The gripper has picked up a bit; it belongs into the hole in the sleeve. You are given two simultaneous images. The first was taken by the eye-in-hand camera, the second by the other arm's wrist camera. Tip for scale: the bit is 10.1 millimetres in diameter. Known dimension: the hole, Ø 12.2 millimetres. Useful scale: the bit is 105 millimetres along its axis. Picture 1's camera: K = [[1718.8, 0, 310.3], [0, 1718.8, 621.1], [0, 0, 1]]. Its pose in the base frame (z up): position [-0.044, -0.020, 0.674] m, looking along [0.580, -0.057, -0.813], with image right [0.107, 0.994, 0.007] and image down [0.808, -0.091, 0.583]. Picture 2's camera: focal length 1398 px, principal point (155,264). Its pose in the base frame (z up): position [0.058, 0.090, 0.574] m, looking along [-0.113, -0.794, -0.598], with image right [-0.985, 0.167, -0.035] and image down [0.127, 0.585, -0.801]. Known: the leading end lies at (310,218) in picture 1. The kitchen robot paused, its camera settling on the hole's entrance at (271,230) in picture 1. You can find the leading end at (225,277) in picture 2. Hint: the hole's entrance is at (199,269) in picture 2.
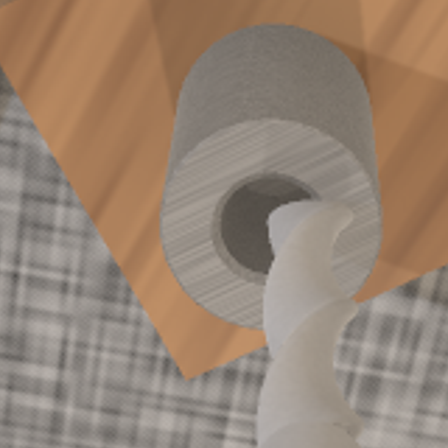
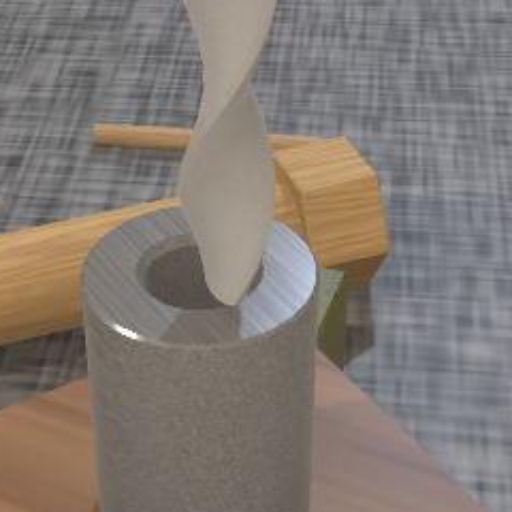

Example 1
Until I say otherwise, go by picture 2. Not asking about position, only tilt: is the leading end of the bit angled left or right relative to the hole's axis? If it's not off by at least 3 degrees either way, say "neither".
neither

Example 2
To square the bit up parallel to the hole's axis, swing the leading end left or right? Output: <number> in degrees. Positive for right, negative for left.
0

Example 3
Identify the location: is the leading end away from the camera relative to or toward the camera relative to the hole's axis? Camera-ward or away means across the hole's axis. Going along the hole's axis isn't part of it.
toward

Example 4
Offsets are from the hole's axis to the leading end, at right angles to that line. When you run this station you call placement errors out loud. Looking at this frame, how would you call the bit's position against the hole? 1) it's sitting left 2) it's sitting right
2

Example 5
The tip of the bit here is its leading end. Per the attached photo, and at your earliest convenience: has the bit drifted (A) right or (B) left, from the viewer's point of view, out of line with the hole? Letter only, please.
A

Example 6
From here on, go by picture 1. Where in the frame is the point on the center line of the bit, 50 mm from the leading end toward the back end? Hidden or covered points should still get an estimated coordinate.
(310,424)

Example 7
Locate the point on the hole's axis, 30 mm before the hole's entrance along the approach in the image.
(267,344)

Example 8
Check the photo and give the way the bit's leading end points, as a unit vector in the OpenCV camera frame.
[0.00, -0.58, 0.82]

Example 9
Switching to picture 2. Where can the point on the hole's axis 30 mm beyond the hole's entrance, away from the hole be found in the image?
(194,25)

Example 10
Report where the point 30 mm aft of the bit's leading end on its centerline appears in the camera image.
(226,23)

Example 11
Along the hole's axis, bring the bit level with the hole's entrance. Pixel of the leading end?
(226,294)

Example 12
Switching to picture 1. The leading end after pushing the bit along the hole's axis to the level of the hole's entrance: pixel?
(310,210)

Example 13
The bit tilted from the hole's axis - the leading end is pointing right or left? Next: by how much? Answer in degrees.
0 degrees

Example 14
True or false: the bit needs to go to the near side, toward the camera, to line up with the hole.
False

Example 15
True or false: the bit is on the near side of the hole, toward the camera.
True
